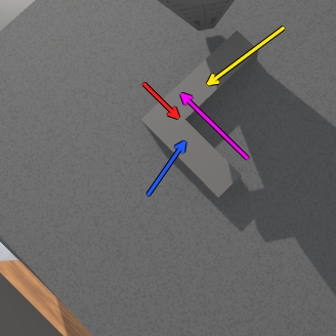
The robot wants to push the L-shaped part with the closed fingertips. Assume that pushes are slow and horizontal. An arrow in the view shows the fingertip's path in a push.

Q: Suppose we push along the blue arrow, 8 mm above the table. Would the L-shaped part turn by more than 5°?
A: No.

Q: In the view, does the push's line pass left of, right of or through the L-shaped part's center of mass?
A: Through it

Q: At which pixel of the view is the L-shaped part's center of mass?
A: (201, 114)

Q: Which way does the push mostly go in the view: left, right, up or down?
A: up
